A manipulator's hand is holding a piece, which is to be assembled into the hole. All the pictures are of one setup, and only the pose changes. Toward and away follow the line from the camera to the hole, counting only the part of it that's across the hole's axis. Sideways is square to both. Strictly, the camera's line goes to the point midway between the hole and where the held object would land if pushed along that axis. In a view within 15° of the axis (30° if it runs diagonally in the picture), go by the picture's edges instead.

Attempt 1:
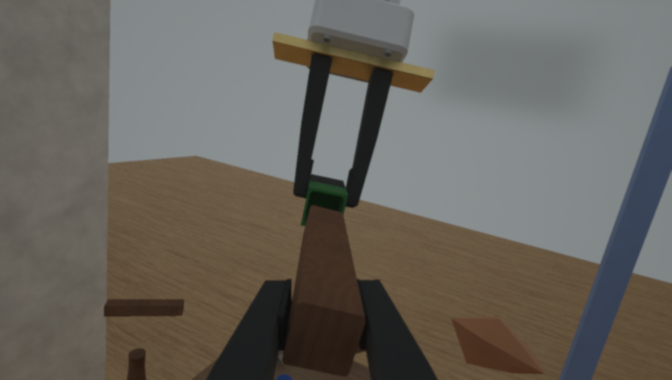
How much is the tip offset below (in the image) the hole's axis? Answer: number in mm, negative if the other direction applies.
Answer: 3.0

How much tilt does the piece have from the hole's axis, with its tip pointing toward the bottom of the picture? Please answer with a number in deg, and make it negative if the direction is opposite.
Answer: 0

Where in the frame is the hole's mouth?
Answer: (324, 210)

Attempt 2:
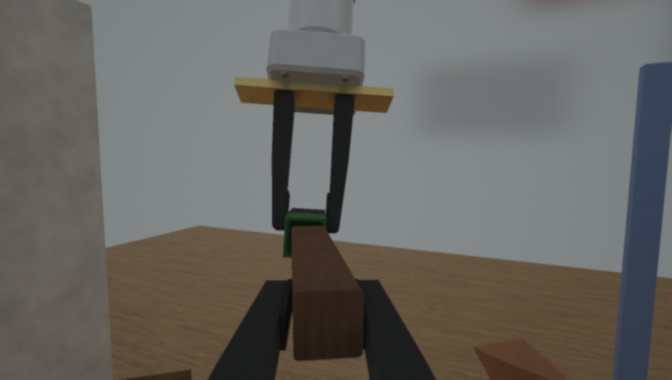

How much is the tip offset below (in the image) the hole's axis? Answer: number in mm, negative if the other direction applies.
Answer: 0.4

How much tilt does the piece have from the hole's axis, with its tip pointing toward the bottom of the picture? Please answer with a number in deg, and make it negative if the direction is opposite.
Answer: 0

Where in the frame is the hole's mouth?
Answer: (304, 238)

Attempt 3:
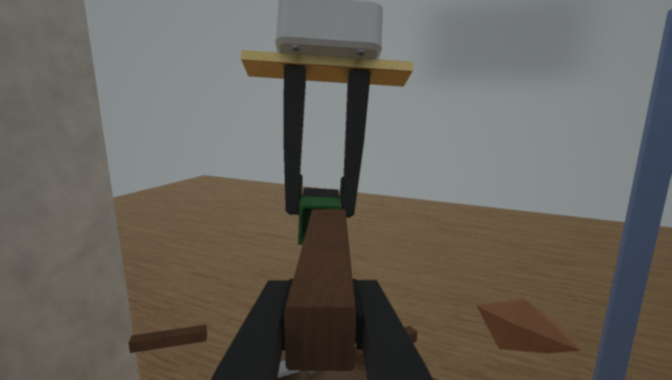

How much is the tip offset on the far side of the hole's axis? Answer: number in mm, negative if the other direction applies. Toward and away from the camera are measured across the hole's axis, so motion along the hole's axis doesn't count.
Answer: -2.1

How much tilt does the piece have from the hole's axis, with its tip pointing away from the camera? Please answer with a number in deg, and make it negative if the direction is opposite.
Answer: 0

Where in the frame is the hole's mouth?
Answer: (319, 225)

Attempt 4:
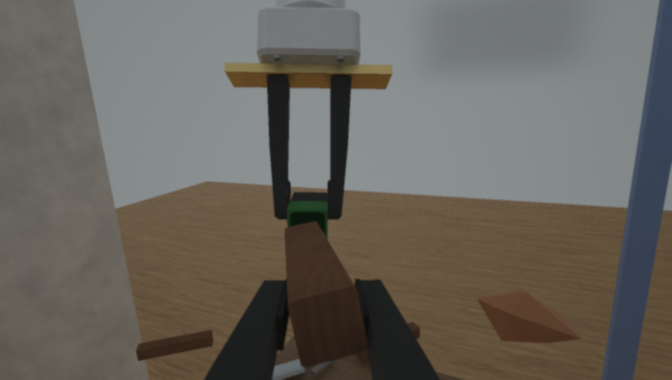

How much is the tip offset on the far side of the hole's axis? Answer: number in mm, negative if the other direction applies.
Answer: 1.7

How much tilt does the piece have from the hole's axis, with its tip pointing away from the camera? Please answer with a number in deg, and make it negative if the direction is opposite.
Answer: 8

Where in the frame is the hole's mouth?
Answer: (307, 229)

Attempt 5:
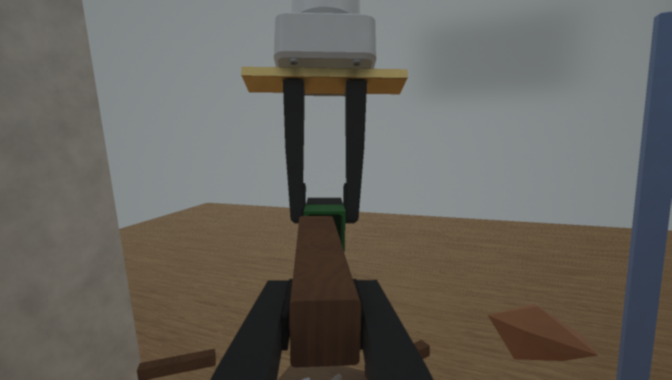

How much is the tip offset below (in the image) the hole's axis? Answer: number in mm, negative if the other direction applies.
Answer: -1.7

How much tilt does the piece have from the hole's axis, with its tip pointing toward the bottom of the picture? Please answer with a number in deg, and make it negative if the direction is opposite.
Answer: 0

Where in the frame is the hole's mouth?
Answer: (324, 231)

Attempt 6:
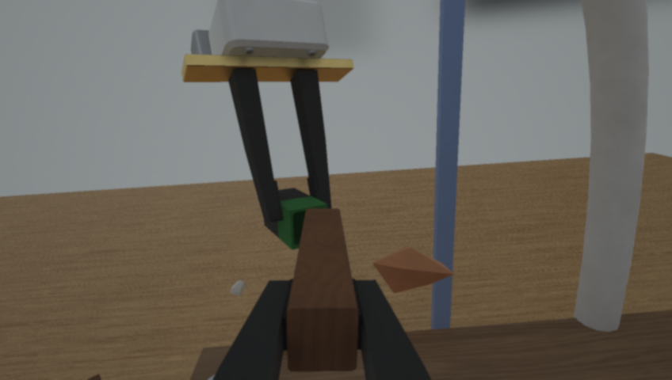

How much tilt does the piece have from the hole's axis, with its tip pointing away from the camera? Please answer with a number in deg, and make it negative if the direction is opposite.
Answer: 23

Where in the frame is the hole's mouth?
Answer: (309, 226)

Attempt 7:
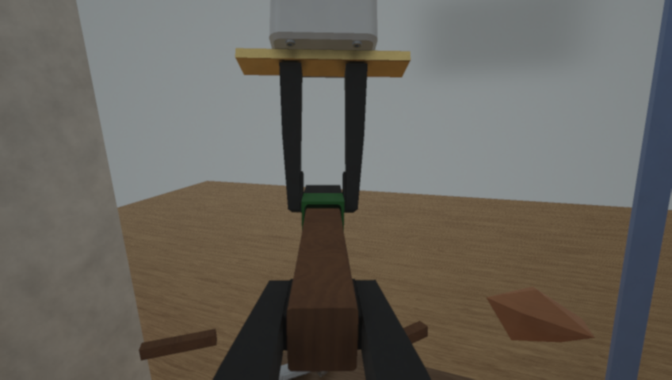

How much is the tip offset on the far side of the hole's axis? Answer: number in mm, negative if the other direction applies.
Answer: 0.0

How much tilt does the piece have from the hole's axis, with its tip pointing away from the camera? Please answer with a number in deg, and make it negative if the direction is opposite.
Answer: 0

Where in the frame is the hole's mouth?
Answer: (322, 222)

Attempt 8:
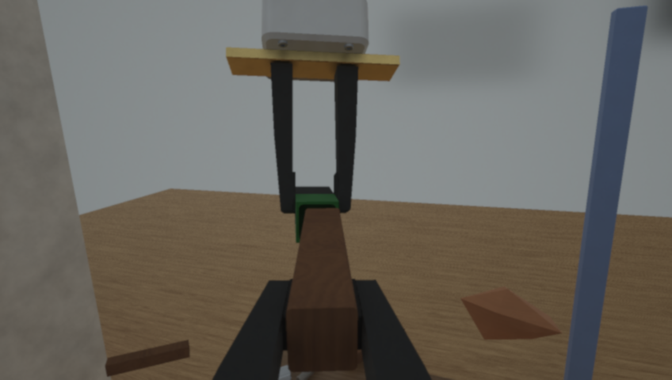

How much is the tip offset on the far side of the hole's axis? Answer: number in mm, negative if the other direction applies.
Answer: 0.7

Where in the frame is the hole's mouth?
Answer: (317, 222)
